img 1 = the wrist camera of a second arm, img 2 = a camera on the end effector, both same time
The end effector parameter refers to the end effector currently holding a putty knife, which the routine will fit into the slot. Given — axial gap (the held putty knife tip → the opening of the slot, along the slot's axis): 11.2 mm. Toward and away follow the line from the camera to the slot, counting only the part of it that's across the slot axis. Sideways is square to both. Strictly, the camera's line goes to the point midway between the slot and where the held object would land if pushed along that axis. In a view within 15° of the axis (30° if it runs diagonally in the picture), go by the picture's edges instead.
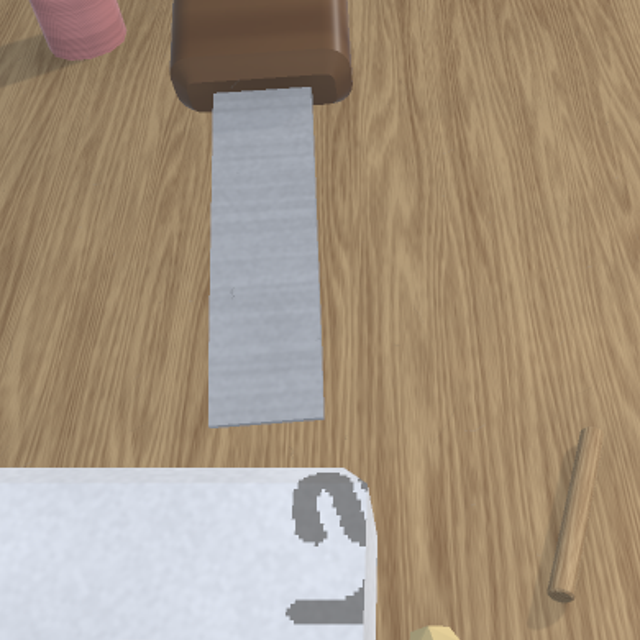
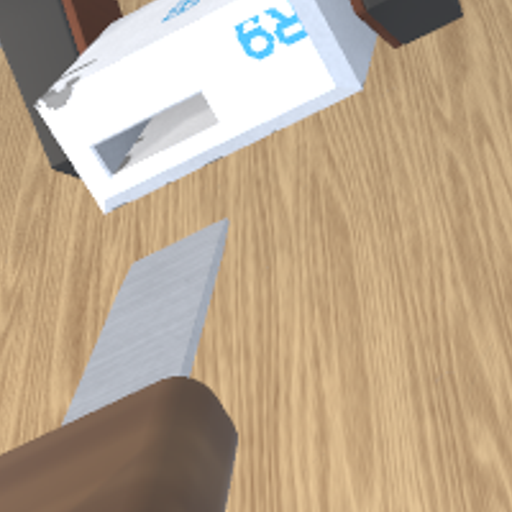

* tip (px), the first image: (266,422)
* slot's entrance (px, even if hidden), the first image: (242,496)
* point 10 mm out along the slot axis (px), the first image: (251,393)
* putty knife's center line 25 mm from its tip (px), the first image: (264,223)
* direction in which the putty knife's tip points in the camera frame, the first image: [0.08, 0.92, -0.38]
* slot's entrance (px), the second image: (155,135)
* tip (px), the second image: (180,242)
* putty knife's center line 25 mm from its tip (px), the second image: (145,344)
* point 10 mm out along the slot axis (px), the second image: (135,167)
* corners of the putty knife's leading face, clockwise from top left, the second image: (133,263), (226,217), (229,222), (135,267)
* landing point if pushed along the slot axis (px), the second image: (200,203)
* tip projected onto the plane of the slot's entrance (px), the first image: (258,527)
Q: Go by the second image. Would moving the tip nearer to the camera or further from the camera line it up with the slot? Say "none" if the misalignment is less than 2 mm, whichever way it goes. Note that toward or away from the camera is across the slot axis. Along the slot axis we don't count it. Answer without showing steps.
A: nearer
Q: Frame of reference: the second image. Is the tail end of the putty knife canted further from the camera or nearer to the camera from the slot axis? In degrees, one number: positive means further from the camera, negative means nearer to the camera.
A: -3.8
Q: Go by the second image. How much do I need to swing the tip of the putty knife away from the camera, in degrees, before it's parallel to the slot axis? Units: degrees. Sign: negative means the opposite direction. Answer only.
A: -3.8
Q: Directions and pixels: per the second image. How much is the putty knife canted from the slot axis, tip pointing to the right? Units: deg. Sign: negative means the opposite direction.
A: -2.6
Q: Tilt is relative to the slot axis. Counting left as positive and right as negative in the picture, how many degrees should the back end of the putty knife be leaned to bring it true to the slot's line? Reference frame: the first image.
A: -4.4°
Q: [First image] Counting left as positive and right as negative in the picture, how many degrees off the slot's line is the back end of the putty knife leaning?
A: 4.4°
